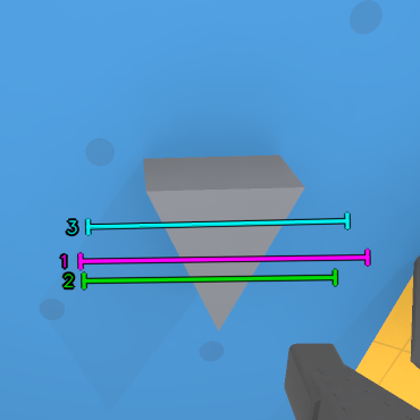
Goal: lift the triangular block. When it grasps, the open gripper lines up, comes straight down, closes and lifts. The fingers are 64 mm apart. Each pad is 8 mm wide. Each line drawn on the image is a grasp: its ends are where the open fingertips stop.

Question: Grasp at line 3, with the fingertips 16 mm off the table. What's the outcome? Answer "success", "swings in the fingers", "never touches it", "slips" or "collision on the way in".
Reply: success
